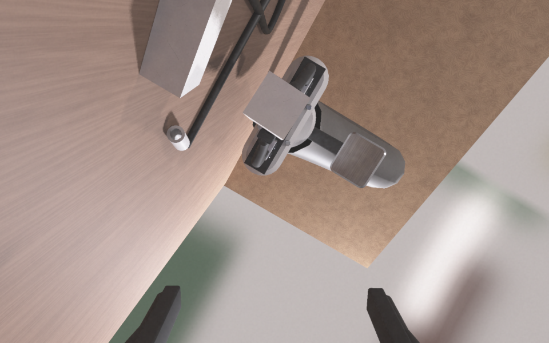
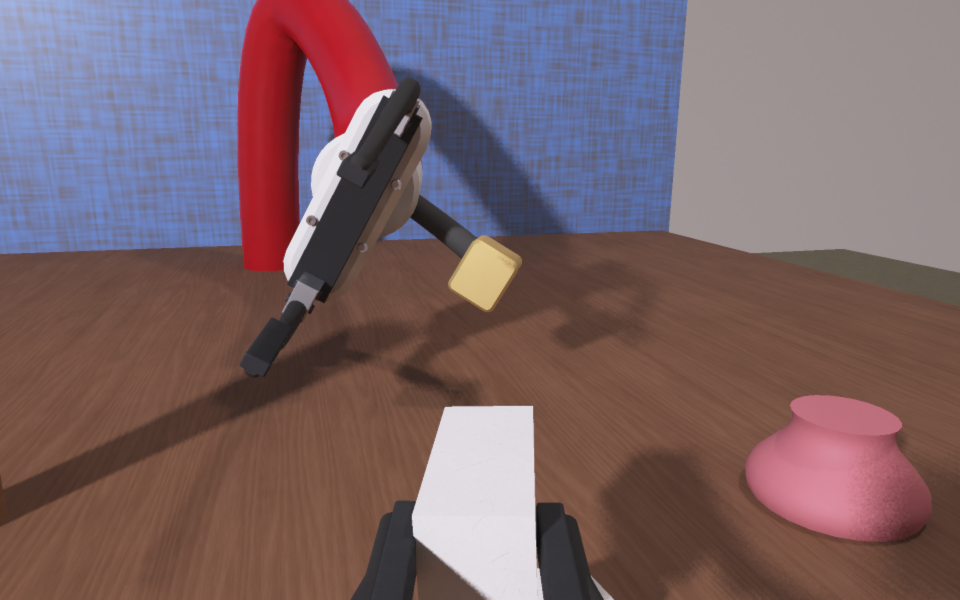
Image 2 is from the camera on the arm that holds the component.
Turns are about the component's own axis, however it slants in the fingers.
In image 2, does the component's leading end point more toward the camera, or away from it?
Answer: away
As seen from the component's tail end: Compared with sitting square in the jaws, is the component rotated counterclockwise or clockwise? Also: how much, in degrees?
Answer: 3° counterclockwise
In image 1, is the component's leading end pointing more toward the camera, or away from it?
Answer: toward
